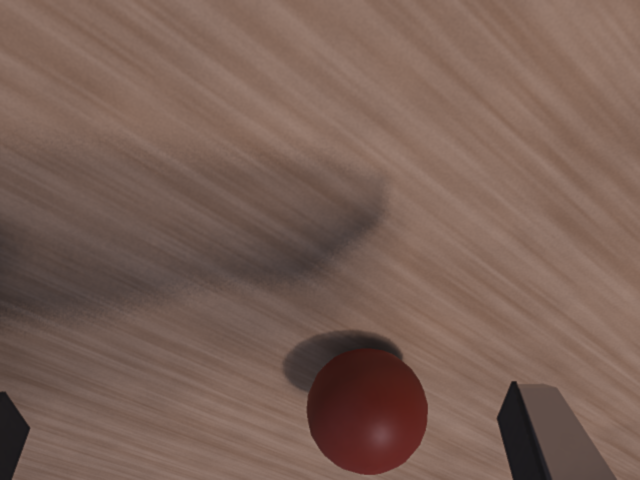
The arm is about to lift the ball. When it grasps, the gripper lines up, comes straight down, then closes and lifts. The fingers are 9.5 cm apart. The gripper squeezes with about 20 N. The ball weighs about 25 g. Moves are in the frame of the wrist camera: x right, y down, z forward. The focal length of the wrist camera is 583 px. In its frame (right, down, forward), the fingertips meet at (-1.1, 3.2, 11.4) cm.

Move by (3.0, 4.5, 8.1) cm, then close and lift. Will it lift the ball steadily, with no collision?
No.

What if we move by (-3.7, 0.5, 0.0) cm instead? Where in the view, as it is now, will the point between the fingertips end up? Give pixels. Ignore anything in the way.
(72, 431)

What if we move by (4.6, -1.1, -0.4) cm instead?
(501, 353)

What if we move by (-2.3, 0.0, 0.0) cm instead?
(148, 404)

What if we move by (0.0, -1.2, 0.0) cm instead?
(262, 345)
